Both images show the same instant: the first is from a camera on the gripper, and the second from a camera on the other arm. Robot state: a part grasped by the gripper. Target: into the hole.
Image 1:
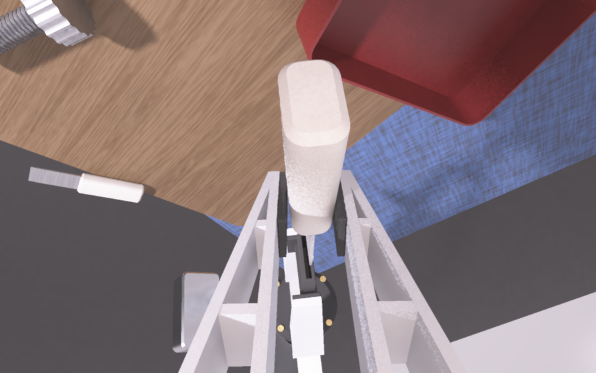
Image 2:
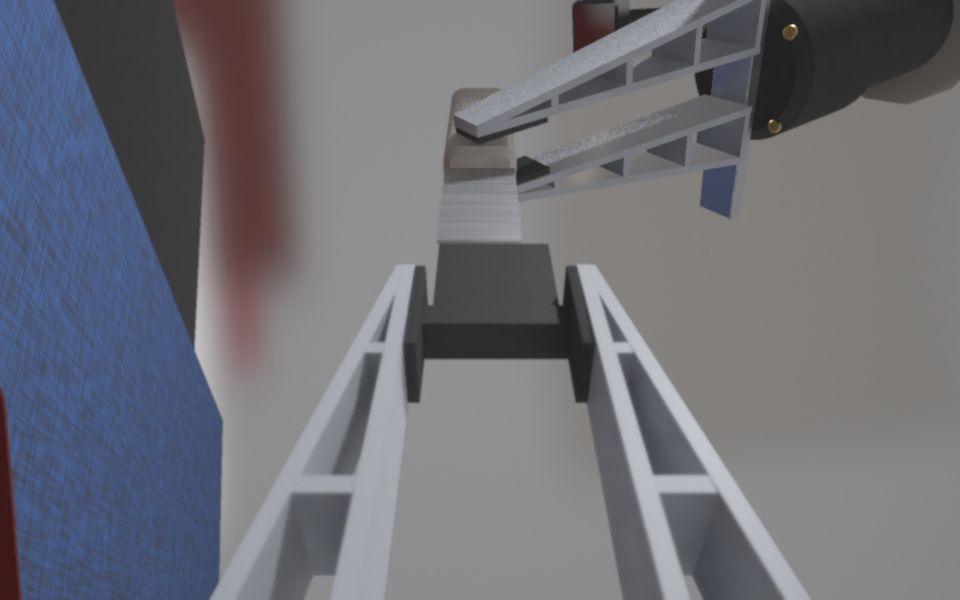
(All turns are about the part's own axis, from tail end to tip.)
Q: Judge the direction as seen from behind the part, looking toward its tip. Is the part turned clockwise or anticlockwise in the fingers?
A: anticlockwise
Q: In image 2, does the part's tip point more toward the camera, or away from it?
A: toward
